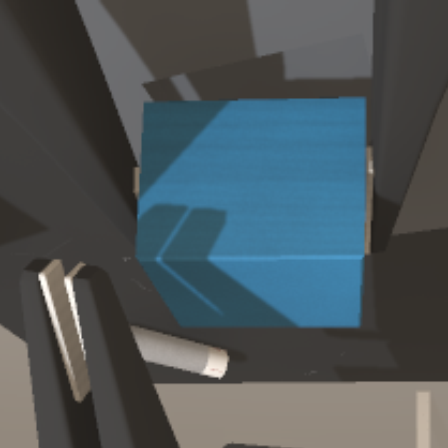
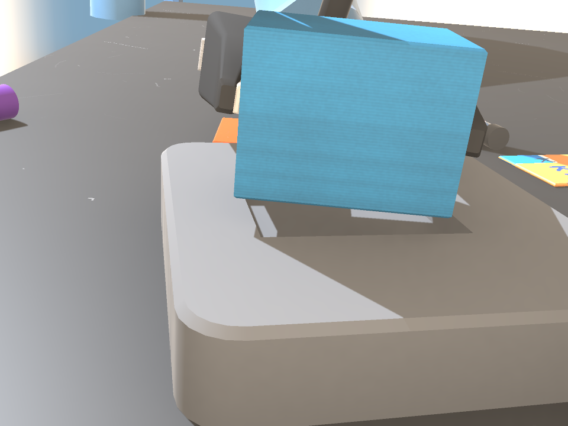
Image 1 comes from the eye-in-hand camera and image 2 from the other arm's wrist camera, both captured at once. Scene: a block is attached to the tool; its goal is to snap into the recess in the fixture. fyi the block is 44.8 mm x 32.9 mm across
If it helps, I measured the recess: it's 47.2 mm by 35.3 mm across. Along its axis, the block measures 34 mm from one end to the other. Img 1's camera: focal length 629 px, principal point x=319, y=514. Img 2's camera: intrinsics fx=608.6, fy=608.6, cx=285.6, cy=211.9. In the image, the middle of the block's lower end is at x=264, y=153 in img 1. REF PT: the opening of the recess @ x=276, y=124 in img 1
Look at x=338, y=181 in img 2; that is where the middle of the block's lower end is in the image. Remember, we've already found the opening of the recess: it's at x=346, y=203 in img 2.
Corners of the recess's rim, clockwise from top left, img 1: x=141, y=83, x=362, y=33, x=394, y=159, x=215, y=189
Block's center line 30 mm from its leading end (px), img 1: x=261, y=279
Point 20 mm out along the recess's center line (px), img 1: x=273, y=206
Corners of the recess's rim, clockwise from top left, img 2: x=236, y=177, x=409, y=178, x=473, y=233, x=260, y=237
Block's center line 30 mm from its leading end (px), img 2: x=356, y=47
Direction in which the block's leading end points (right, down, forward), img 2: [-0.09, 0.91, 0.40]
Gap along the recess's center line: 5.9 mm
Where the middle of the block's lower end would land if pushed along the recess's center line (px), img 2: x=335, y=205
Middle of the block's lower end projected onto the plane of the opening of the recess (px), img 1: x=265, y=129
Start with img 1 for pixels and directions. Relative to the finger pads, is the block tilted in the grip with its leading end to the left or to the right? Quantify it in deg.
Right, 4.5 deg
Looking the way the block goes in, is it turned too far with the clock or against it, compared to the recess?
With it
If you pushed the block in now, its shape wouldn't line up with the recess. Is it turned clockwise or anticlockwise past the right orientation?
It's turned clockwise past it.
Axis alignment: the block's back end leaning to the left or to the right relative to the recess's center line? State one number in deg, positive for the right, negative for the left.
+0.9
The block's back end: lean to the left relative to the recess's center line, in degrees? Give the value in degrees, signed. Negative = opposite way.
-0.9
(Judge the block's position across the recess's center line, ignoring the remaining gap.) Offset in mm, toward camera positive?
-2.0 mm
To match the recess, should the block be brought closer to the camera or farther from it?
Closer
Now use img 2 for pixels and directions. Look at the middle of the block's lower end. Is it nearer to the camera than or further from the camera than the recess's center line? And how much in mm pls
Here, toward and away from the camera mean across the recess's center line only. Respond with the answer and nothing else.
Nearer, 1.9 mm
